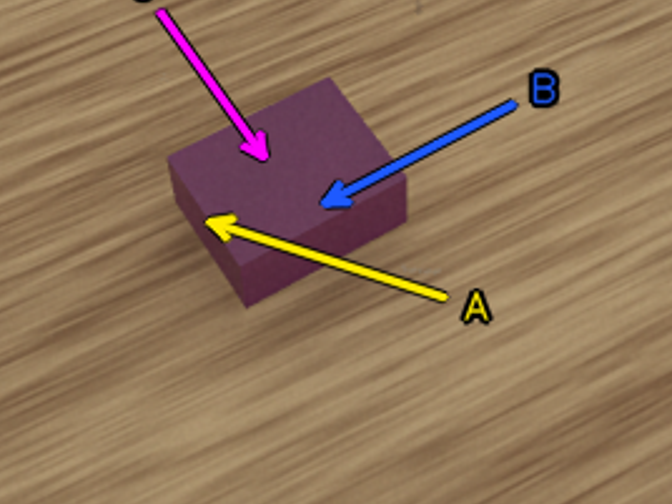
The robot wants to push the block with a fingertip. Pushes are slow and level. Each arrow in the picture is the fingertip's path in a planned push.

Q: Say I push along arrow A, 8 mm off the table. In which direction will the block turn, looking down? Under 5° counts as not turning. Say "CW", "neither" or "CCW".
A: CW
